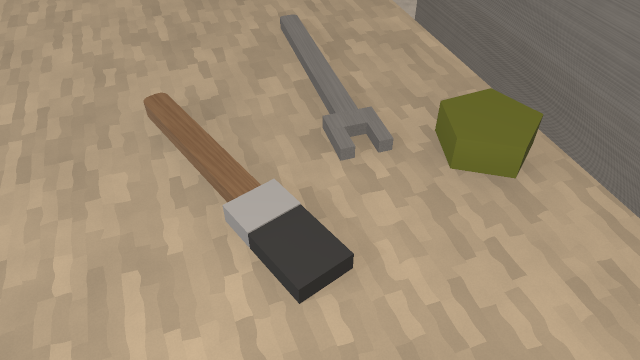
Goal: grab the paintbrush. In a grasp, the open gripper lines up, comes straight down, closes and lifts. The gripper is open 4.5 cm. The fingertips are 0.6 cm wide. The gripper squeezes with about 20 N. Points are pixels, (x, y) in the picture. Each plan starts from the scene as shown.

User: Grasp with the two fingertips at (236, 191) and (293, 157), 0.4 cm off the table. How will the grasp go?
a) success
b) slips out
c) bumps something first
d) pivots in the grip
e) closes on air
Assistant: c

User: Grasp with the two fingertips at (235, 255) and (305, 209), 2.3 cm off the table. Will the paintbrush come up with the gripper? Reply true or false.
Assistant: false

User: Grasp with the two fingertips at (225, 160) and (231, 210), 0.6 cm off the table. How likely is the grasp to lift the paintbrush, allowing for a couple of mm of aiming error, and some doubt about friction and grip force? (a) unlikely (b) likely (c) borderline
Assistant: a

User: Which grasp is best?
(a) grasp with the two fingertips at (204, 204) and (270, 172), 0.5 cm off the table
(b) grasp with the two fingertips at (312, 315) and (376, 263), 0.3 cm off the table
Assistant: (a)

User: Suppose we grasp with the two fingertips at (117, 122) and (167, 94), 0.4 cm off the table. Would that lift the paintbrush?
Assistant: No
